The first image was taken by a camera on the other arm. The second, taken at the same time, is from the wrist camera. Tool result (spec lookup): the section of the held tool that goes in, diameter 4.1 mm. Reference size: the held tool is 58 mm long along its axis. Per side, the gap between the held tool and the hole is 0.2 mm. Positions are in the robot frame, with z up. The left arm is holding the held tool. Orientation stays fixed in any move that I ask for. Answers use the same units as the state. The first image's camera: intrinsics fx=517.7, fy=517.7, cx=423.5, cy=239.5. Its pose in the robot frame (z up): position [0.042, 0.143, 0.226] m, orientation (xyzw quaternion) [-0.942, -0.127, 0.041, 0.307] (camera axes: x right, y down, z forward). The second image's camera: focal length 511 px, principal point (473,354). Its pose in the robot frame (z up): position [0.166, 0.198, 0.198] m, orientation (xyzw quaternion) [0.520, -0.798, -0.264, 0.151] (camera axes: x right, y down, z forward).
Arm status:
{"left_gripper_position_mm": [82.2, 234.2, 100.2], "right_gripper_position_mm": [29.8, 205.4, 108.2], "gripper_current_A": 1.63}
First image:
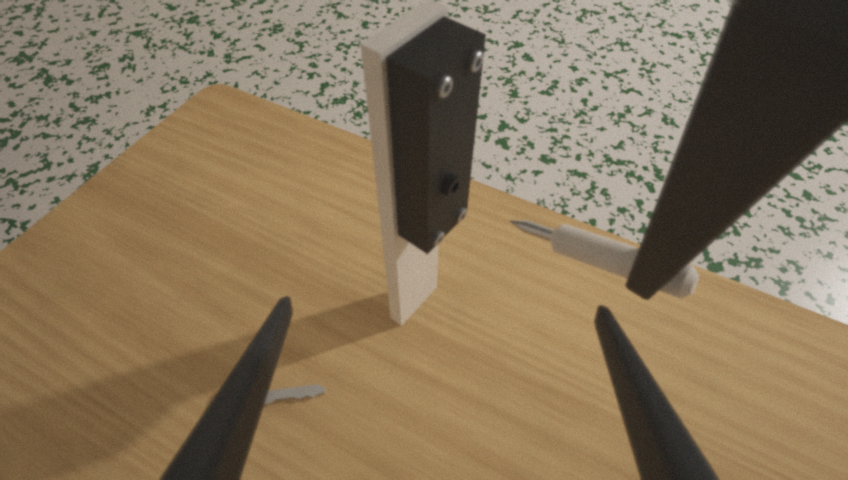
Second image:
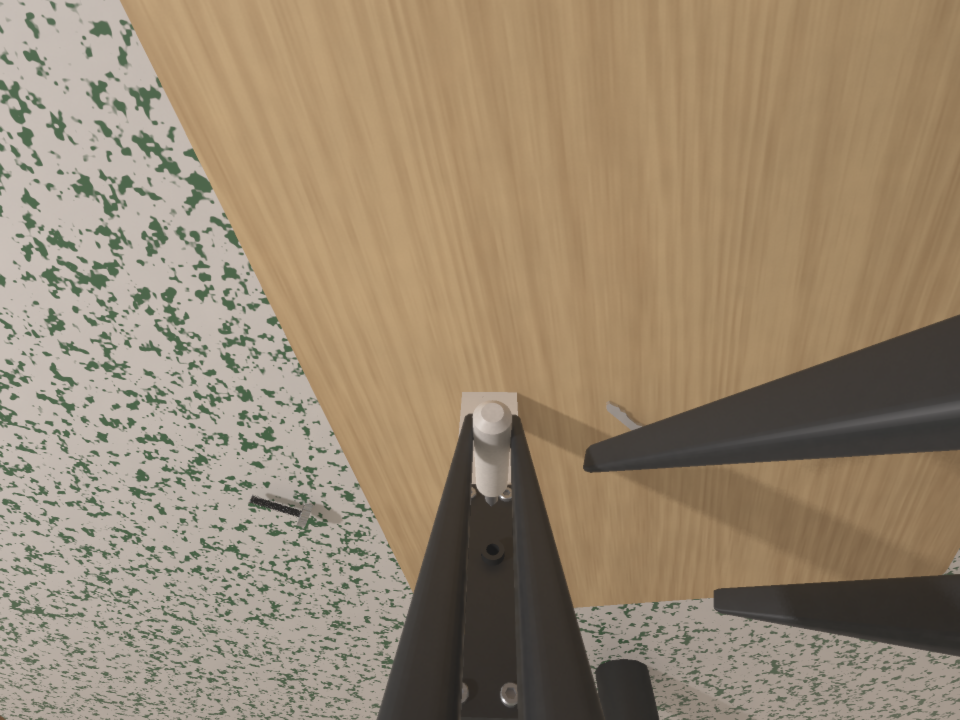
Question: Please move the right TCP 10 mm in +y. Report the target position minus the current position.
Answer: [0.0, 10.0, 0.0]
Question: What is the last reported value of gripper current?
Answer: 1.63 A
